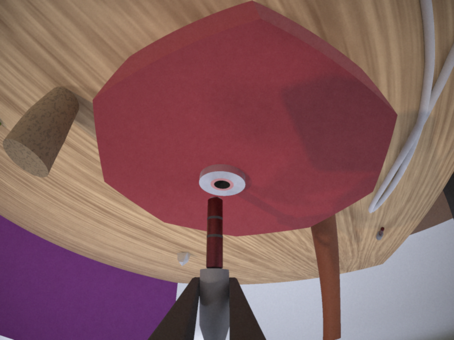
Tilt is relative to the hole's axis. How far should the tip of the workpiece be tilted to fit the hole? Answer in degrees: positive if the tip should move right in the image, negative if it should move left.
+3.4°

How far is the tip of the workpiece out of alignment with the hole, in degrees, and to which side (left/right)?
3.4 degrees, left

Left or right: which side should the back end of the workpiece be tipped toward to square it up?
Left

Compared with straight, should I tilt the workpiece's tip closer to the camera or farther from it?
Farther from the camera.

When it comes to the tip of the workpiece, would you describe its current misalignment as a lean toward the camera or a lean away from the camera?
Toward

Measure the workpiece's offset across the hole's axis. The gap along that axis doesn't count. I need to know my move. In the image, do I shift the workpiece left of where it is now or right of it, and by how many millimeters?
Right of it, 2.5 mm

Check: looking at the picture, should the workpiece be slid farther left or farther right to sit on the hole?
Farther right

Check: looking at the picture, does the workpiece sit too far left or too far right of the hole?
Too far left
